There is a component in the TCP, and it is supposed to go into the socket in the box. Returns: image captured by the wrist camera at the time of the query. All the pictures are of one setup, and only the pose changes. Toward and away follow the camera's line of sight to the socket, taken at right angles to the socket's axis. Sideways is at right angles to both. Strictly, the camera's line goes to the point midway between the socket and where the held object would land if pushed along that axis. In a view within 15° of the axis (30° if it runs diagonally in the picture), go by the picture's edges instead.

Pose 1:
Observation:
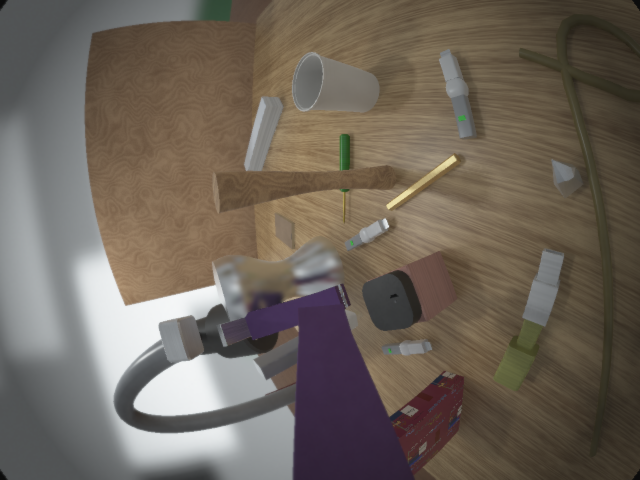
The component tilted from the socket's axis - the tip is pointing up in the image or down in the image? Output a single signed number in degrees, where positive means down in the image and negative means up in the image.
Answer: -7.3

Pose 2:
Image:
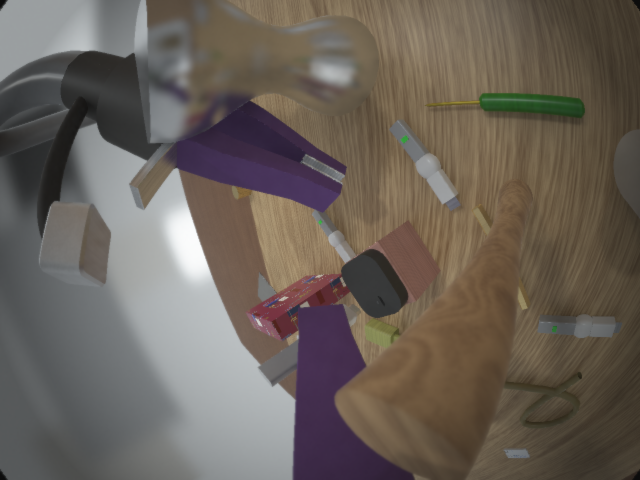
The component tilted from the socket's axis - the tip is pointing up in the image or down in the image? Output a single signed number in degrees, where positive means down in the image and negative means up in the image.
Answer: 0.1
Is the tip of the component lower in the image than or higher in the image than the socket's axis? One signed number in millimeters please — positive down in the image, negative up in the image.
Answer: -7.5

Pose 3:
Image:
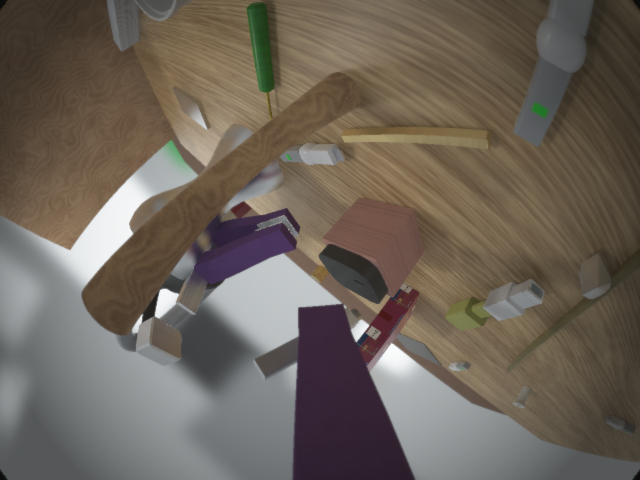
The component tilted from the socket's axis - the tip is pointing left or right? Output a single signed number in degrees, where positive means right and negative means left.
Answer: 16.5
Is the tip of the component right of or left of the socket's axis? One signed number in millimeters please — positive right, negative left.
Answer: 10.8

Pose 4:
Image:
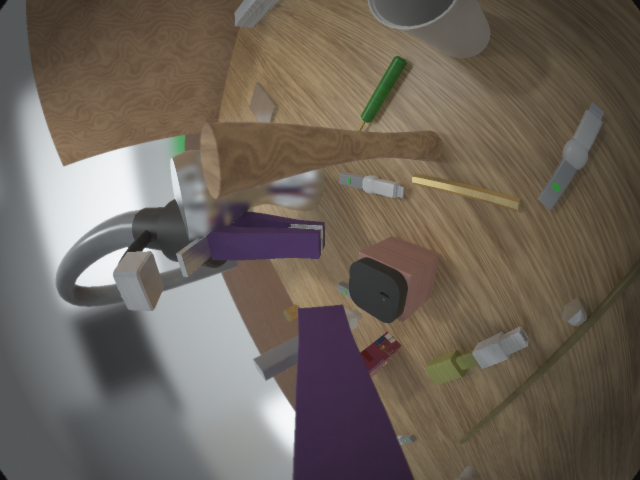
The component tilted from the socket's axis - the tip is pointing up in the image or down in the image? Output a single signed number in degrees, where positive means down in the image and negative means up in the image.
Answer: 0.0
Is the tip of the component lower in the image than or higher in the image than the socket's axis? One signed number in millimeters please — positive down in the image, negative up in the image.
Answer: 0.0
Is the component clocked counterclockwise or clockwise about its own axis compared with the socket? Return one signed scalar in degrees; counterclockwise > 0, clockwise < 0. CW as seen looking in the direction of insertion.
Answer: 0.0

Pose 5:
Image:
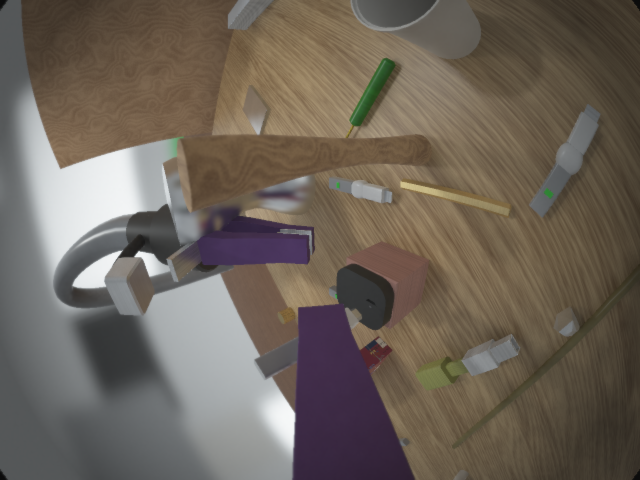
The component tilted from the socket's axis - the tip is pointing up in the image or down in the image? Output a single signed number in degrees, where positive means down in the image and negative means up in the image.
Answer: 0.0

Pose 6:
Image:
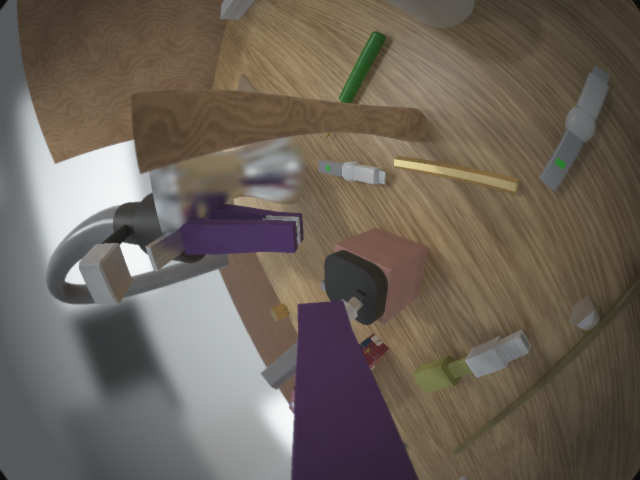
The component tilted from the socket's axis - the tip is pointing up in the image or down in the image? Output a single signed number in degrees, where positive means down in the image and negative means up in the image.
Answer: -13.3
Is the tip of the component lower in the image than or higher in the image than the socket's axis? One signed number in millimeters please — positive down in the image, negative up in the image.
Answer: 2.4
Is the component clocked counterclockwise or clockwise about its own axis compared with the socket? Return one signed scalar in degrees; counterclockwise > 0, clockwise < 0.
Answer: -9.8

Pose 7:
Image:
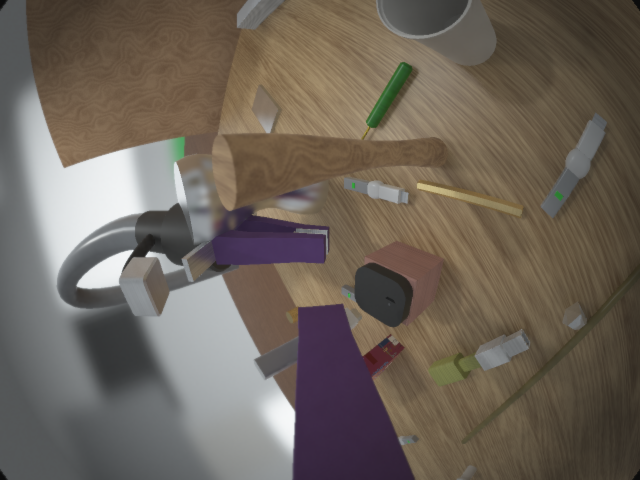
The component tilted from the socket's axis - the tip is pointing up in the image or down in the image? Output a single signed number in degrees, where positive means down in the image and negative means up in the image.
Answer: 0.1
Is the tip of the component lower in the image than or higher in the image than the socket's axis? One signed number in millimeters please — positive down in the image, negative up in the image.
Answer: -4.8

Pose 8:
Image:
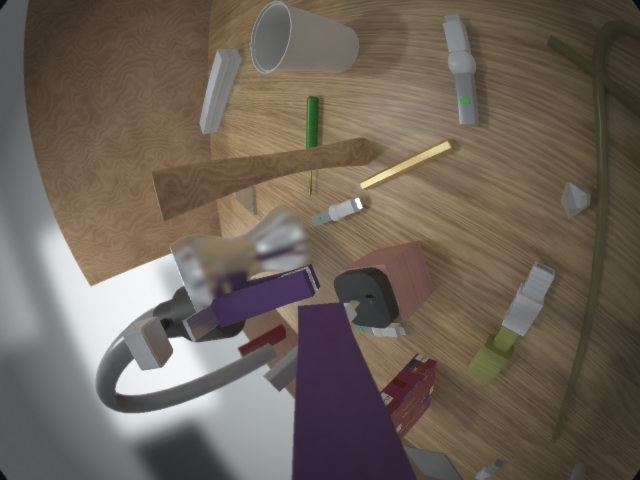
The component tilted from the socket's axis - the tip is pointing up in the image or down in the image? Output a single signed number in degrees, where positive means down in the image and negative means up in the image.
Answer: -10.8
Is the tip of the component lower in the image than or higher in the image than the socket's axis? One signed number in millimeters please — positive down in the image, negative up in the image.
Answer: -2.4
